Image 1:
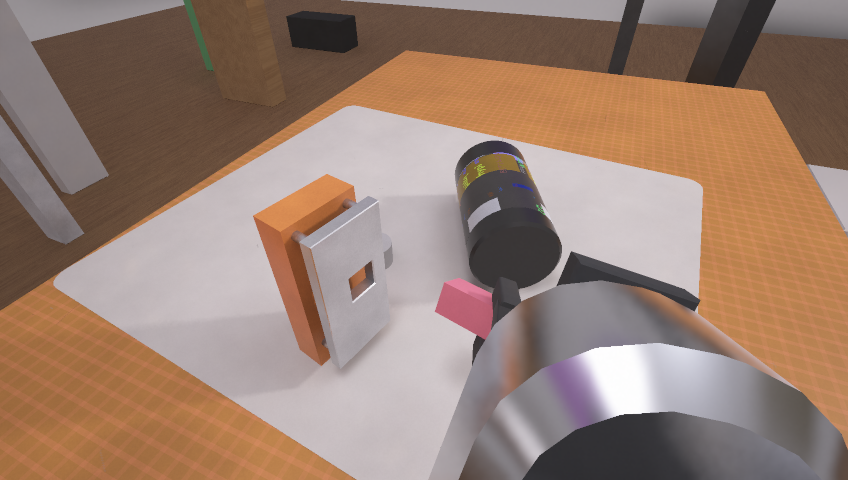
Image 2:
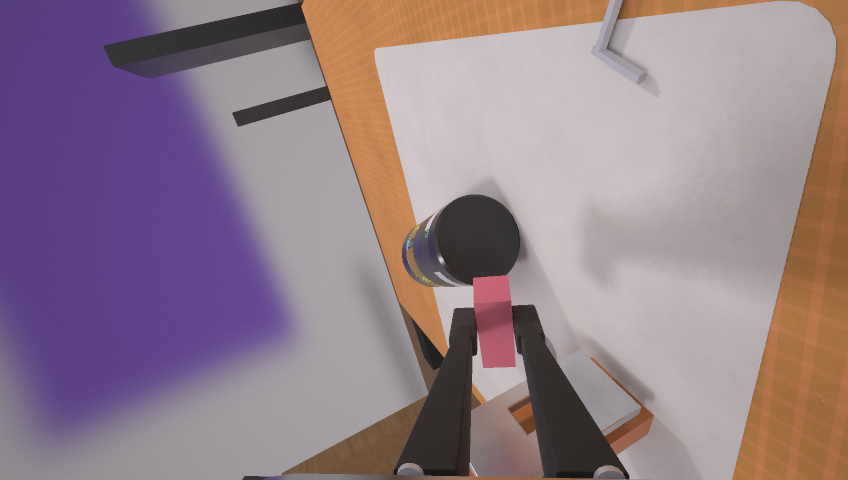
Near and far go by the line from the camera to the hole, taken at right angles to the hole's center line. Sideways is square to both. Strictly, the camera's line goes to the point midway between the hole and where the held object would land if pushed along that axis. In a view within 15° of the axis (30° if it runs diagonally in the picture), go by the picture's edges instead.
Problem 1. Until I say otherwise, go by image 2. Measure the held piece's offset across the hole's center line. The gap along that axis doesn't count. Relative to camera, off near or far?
Far
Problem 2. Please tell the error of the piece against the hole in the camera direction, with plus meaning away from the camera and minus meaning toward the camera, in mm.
+2.1 mm
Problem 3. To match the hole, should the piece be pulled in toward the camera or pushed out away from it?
Pulled in
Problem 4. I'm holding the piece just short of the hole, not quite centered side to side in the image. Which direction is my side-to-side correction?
Rightward.
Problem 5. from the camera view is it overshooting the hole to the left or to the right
to the left
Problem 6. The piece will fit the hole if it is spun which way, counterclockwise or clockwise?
counterclockwise
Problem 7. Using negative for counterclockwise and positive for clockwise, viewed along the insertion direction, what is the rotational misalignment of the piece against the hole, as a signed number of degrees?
+31°
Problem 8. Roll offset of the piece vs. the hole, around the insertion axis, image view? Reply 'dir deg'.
cw 31
